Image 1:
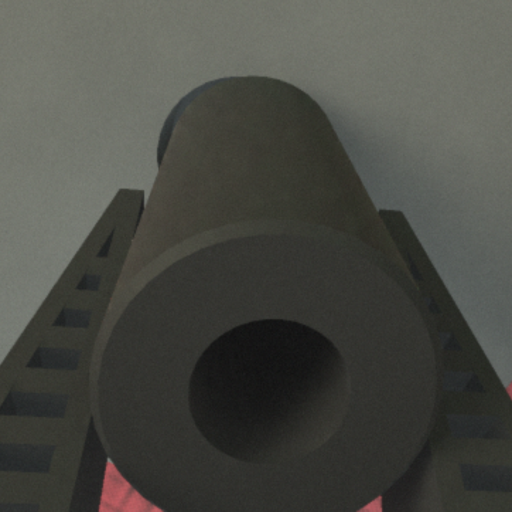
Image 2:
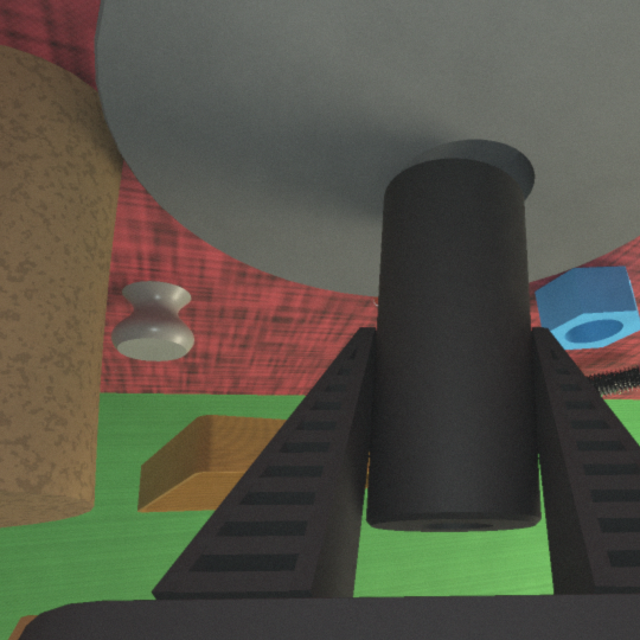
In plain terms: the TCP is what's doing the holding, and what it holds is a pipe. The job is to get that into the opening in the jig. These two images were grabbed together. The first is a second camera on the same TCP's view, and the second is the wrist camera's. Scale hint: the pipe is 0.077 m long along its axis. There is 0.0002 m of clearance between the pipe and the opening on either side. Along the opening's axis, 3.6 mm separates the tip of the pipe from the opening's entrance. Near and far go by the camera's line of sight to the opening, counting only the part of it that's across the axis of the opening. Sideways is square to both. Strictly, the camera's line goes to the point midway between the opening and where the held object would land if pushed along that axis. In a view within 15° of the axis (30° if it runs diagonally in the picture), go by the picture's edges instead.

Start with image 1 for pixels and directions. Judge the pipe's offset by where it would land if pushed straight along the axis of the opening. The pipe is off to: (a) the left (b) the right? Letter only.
b

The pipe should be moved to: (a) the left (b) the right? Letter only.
a

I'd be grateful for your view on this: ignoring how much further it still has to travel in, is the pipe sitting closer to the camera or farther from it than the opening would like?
closer

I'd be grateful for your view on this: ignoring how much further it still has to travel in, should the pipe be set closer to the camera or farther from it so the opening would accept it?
farther

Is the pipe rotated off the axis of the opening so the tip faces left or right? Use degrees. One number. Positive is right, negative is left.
-6

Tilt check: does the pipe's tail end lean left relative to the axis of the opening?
no
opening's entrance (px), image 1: [240, 159]
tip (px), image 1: [254, 159]
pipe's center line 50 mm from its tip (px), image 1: [261, 268]
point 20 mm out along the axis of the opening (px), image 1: [228, 189]
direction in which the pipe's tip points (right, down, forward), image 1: [-0.07, -0.21, 0.97]
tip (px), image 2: [454, 204]
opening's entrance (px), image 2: [465, 188]
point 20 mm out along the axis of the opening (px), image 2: [475, 257]
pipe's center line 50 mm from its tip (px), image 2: [454, 395]
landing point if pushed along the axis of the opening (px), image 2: [452, 193]
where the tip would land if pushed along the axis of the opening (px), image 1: [255, 155]
